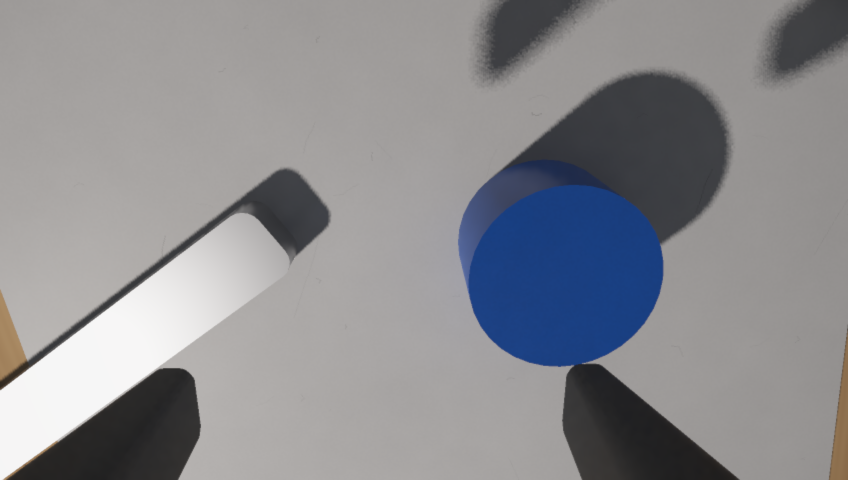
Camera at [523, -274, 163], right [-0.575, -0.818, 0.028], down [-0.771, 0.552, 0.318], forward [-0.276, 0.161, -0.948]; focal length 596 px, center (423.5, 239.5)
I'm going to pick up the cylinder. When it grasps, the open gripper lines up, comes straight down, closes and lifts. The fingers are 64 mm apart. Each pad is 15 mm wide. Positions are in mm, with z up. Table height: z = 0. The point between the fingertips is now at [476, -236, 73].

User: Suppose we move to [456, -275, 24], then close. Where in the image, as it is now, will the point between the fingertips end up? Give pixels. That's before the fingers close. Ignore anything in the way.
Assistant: [560, 267]

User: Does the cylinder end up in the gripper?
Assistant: Yes

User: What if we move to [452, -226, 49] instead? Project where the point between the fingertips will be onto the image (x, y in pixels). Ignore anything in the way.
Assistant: [414, 437]

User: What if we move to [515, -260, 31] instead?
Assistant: [374, 108]

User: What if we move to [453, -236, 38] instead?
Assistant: [444, 385]
